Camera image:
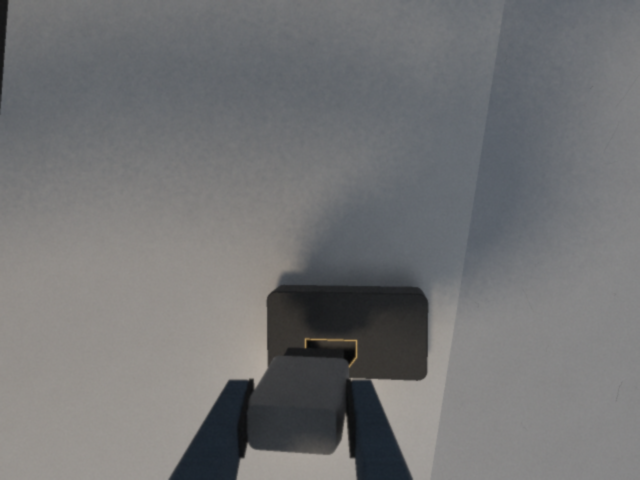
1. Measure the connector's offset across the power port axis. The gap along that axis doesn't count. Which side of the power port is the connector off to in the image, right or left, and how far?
Left, 4.8 mm
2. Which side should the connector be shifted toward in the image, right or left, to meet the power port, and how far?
Right, 4.8 mm
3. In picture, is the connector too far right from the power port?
No
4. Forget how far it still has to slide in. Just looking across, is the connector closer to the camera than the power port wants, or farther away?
closer
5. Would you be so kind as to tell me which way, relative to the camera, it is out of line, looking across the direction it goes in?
Toward the camera
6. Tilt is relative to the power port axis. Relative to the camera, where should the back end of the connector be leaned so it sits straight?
Toward the camera
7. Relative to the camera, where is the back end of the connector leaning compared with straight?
Away from the camera
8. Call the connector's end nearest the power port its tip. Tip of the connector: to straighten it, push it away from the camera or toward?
Away
